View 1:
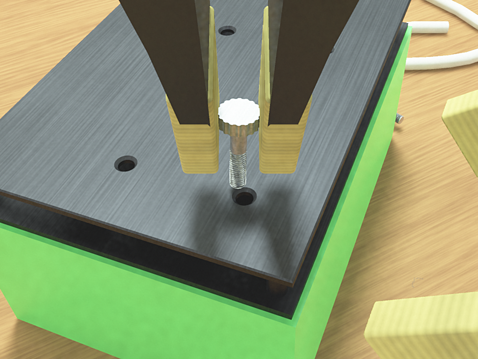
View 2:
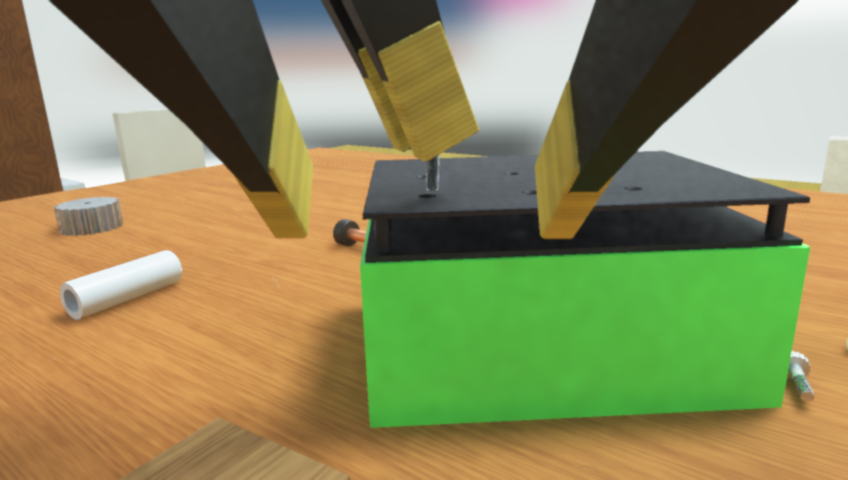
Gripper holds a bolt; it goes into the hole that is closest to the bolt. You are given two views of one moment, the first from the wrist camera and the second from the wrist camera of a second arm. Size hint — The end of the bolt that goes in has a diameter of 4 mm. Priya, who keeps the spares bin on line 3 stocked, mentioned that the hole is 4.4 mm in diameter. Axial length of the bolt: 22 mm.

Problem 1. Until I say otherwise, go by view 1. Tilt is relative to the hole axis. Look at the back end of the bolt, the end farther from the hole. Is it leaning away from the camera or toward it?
Away
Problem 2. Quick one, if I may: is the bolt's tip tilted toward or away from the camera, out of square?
Toward
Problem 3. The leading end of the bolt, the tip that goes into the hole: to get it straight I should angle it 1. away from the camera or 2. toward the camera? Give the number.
1
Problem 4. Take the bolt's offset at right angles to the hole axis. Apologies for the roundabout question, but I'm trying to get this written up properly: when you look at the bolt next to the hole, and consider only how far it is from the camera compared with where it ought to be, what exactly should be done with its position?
Move it closer to the camera
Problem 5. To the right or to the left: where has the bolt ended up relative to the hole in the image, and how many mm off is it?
To the left, 1.4 mm
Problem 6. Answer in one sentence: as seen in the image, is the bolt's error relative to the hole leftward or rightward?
Its error is leftward.
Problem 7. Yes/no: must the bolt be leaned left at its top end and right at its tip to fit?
yes
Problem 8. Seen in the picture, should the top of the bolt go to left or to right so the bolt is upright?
left
